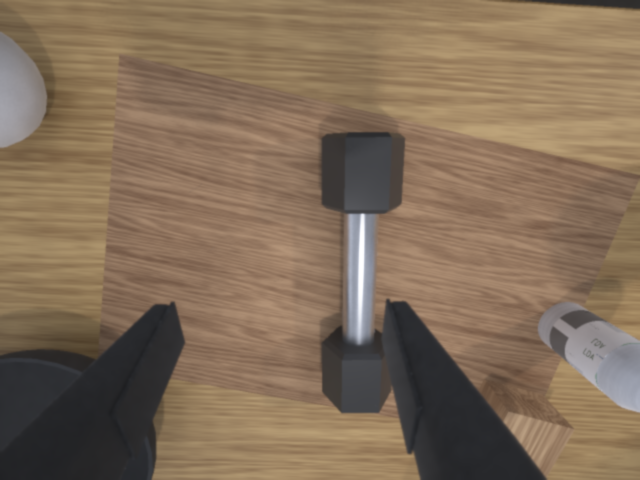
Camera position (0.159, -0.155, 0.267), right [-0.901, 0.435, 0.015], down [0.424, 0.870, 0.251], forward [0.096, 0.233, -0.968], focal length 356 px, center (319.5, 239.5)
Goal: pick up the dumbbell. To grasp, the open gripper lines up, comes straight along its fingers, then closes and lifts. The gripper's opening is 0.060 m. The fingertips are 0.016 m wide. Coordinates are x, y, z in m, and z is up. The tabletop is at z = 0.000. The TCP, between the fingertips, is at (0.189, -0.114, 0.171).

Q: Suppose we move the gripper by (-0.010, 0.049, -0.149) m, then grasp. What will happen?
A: It's held firmly, and lifts cleanly.

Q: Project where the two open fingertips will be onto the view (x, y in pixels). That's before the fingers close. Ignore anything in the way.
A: (301, 274) and (383, 273)

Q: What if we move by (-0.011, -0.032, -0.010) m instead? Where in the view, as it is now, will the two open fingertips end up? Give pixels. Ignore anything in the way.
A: (169, 205) and (369, 203)

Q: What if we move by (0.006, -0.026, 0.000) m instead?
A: (113, 255) and (327, 252)

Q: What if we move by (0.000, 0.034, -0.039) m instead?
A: (256, 345) and (398, 343)

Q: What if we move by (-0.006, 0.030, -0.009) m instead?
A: (252, 374) and (429, 371)
